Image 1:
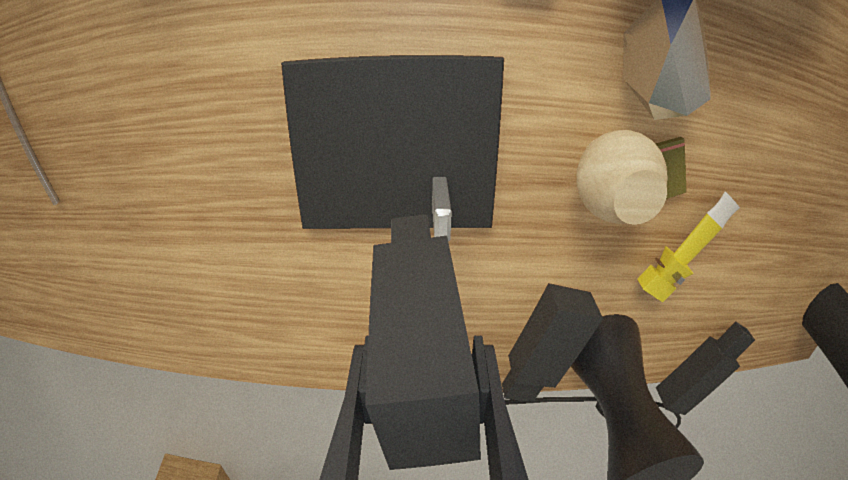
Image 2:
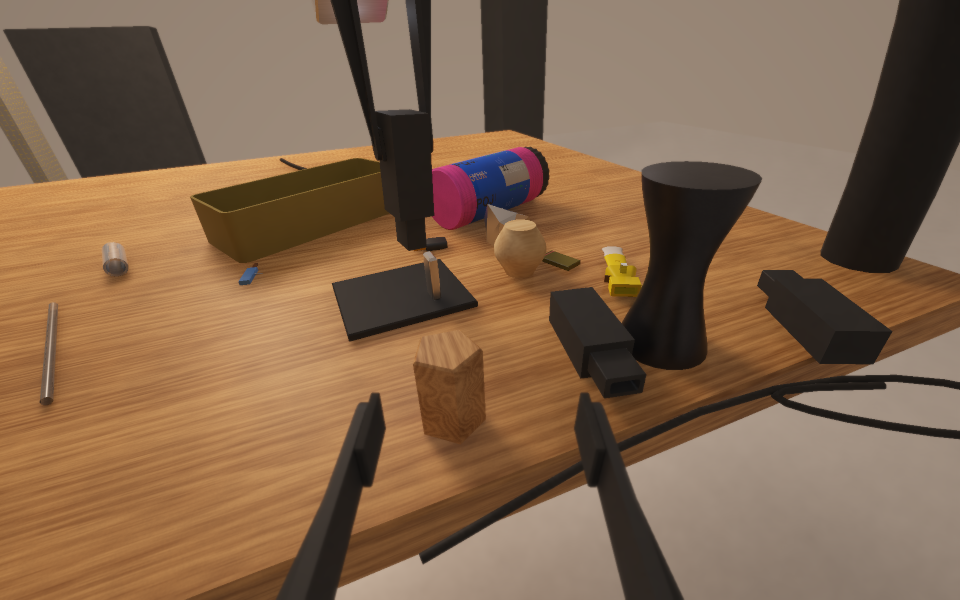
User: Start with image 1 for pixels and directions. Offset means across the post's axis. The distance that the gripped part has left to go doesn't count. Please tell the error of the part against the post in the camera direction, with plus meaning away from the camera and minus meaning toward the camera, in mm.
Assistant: -1.0 mm
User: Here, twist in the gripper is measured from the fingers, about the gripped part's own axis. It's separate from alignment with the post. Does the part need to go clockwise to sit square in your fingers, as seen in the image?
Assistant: Yes
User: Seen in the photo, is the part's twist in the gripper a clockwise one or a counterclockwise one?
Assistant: It's a counterclockwise twist.
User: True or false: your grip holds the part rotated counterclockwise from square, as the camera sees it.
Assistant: True
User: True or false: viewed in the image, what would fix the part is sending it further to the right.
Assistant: True
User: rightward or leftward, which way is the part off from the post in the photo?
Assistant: leftward
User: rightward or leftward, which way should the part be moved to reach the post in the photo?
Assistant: rightward
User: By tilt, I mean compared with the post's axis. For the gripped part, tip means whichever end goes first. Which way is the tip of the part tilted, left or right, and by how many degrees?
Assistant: Left, 3 degrees
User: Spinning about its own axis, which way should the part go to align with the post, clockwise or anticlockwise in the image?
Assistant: It should go clockwise.
